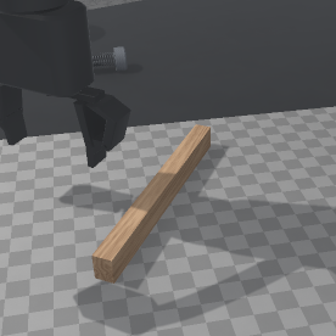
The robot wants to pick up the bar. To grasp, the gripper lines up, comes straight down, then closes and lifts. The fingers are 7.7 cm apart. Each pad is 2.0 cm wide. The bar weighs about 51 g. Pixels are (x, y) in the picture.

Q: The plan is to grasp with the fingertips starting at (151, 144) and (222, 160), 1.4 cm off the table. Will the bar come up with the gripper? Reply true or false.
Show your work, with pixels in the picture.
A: Way in: clear.
The fingers overlap it by 1.0 cm from their tips.
Width at the pads: 1.6 cm
Once gripped, the pads press on it head-on.
Weight: about 51 g
Center of mass: (161, 191), 6.8 cm horizontally from the middle of where it's gripped
The pads can hold that.
Answer: true
